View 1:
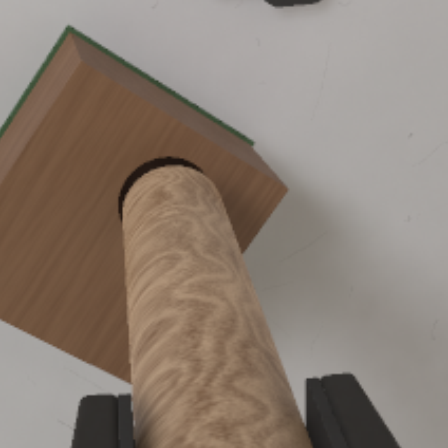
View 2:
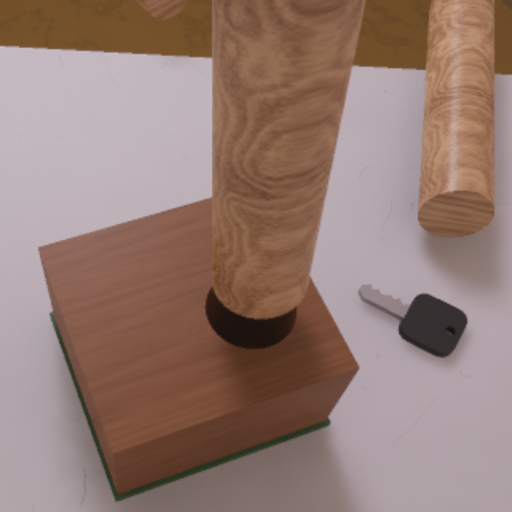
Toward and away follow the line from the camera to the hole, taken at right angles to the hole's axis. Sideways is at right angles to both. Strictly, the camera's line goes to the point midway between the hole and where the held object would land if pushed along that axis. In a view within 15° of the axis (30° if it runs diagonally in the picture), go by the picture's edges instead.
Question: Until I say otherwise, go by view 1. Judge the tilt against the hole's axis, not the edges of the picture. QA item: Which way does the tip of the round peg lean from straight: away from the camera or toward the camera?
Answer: The tip leans 3.0° away from the camera.
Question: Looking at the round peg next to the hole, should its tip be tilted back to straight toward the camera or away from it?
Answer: Its tip should be tilted back toward the camera.
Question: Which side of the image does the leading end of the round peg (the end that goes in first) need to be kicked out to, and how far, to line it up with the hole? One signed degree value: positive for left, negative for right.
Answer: 5.5°
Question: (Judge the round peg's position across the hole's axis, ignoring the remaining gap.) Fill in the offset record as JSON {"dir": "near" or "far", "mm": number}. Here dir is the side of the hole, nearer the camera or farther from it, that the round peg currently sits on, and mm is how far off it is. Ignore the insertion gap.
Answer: {"dir": "near", "mm": 2.3}
